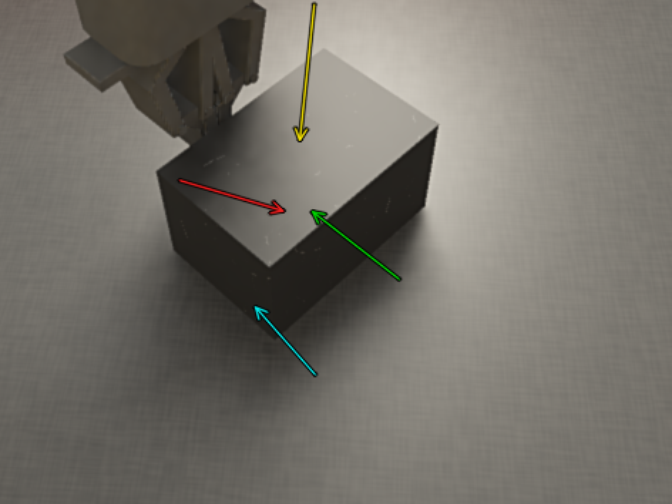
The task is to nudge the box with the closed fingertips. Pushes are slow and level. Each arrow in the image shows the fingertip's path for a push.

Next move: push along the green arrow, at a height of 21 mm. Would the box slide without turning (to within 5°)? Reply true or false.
true

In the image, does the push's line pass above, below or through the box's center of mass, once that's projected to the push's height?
Through it

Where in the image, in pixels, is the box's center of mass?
(300, 189)

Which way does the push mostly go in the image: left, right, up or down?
left

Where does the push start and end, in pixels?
From (399, 279) to (312, 211)
